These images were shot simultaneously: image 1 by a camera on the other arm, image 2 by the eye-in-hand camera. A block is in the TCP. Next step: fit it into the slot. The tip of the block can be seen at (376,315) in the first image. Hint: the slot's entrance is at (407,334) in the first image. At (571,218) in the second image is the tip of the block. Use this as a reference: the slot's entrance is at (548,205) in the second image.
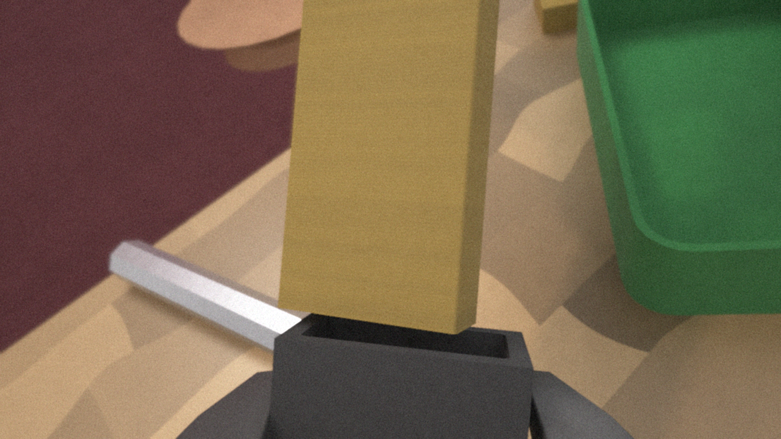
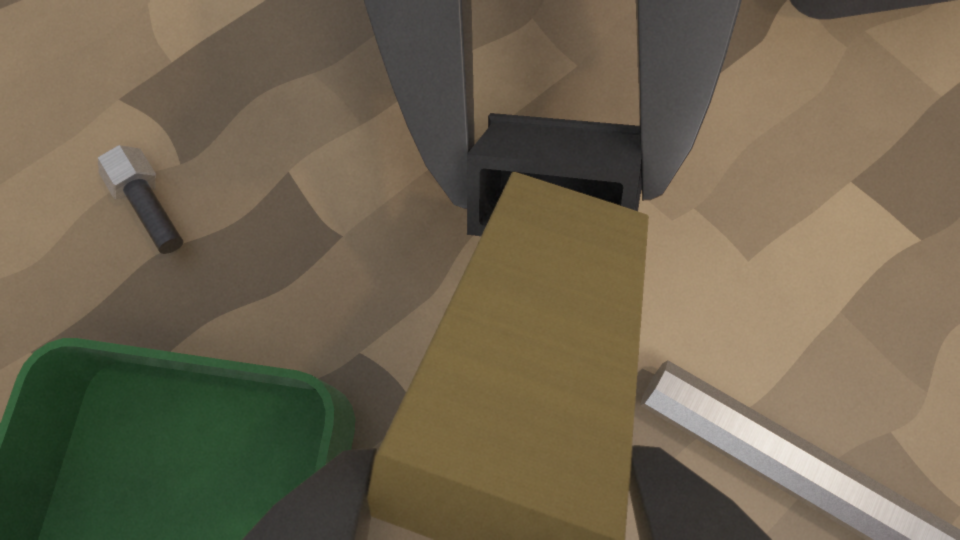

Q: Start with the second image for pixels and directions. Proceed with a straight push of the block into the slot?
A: No. Swing the block's rear end 4.4° towards the camera, pivoting on its leading end. Twist it 13.1° counterclockwise, as seen from its rear end. Move the block 0.0065 m left. Then slide it straight in.

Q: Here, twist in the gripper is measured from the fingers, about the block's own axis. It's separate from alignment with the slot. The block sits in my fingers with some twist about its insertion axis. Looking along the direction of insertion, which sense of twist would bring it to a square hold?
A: Counterclockwise

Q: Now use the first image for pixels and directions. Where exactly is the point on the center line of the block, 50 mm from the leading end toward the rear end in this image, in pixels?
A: (397,47)

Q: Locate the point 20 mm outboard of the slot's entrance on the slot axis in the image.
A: (415,224)

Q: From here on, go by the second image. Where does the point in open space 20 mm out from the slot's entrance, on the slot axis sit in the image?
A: (534,240)

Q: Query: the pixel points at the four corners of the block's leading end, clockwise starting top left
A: (512,170), (649,215), (628,263), (498,220)

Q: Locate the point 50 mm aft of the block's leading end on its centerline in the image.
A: (535,350)

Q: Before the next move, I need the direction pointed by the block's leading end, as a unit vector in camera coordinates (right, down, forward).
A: [0.24, -0.55, 0.80]

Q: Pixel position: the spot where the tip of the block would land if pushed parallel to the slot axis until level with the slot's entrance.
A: (572,214)

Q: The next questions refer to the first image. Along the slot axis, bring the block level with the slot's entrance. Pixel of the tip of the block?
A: (375,328)

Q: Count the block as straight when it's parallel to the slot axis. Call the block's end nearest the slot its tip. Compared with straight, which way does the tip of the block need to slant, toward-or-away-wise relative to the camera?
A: Away from the camera
